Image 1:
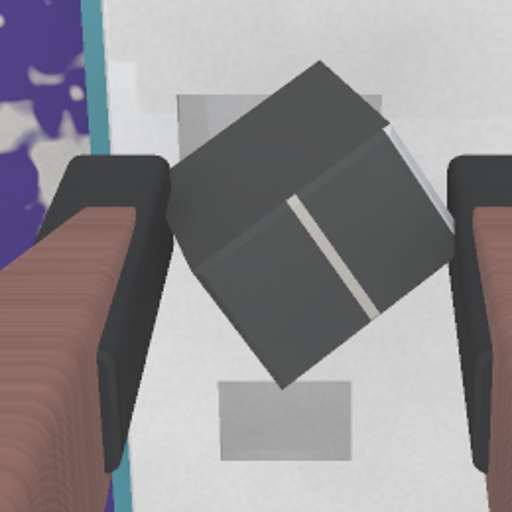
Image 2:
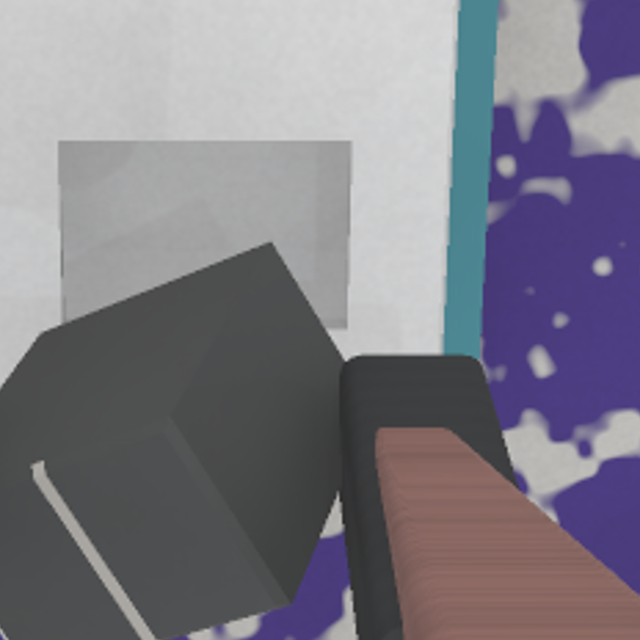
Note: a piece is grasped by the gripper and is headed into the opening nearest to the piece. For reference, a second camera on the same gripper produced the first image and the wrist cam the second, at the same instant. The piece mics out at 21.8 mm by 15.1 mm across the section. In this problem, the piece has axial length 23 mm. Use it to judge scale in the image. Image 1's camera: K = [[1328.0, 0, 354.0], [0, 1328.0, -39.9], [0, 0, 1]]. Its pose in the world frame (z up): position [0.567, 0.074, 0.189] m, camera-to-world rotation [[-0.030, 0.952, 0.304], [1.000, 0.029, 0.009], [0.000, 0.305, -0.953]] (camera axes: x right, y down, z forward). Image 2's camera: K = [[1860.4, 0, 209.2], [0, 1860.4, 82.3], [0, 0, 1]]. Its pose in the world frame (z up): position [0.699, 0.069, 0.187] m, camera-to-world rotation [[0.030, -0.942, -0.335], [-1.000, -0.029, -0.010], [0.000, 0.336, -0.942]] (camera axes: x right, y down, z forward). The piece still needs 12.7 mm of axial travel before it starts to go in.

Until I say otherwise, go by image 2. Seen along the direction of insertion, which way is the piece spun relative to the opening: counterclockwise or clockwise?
It's spun counterclockwise.
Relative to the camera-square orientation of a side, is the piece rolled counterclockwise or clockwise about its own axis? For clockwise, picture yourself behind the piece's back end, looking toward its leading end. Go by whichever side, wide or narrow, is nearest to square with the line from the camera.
clockwise
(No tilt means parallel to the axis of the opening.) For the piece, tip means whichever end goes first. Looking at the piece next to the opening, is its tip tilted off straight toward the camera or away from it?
Its tip is tilted off toward the camera.
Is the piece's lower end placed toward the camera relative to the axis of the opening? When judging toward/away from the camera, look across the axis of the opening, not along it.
no
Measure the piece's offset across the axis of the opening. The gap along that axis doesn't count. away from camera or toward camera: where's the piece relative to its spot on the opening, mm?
away from camera, 4.9 mm
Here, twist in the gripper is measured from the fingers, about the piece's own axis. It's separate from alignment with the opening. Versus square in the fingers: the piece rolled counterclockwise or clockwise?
counterclockwise
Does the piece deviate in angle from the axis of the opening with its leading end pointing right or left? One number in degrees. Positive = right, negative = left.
18
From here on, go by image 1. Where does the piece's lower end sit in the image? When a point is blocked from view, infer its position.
[272, 172]
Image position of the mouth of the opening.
[280, 160]
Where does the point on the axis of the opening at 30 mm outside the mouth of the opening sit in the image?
[263, 301]
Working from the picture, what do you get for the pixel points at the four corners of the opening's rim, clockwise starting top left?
[176, 94], [381, 94], [380, 225], [182, 225]
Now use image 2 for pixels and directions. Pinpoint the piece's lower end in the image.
[206, 364]
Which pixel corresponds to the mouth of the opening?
[204, 237]
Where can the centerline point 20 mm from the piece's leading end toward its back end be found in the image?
[112, 527]
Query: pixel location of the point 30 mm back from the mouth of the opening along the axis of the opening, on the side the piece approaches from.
[203, 424]
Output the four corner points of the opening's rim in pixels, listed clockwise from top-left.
[57, 140], [352, 140], [347, 330], [62, 330]
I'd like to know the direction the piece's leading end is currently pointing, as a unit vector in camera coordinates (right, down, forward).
[0.31, -0.41, 0.85]
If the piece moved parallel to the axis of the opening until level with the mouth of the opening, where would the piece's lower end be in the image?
[206, 290]
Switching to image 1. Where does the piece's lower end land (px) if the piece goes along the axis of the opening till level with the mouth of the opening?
[278, 122]
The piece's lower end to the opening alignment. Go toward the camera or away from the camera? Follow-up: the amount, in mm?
away, 4.8 mm
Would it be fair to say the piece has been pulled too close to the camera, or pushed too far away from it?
pulled
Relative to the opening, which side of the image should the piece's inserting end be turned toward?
Right
